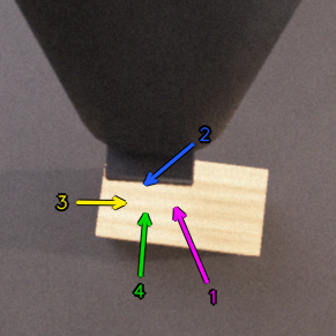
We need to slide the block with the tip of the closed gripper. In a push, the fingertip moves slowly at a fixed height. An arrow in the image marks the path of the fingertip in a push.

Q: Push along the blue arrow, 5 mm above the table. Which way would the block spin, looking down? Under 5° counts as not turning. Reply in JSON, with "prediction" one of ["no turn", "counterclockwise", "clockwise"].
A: {"prediction": "counterclockwise"}
